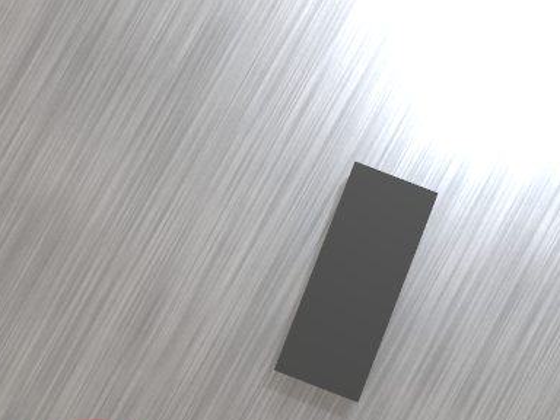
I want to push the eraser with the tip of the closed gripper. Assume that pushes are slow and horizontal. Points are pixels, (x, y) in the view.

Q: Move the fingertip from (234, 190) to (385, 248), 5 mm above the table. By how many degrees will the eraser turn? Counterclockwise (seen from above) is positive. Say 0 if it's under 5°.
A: -42
